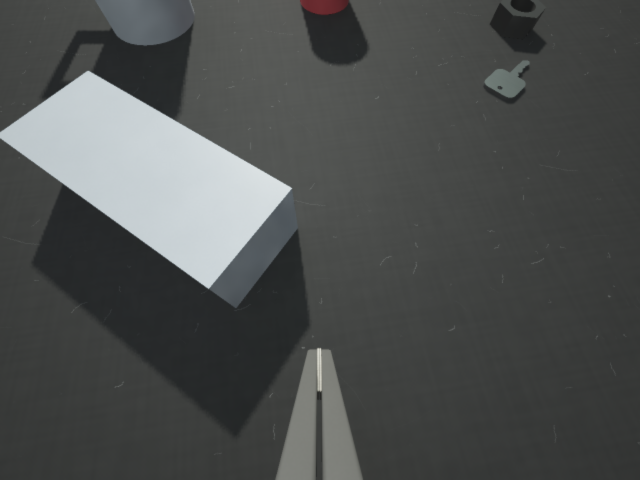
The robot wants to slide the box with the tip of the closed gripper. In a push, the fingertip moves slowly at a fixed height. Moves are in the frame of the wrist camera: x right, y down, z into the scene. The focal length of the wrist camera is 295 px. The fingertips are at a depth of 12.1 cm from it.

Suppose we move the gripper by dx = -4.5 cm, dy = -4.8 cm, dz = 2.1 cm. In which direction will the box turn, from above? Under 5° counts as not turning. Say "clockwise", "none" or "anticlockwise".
none

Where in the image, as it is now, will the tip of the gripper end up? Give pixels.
(225, 235)

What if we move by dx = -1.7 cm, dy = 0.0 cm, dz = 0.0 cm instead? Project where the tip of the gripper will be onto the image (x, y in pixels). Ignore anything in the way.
(276, 352)

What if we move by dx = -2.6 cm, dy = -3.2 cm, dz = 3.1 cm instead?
(269, 268)
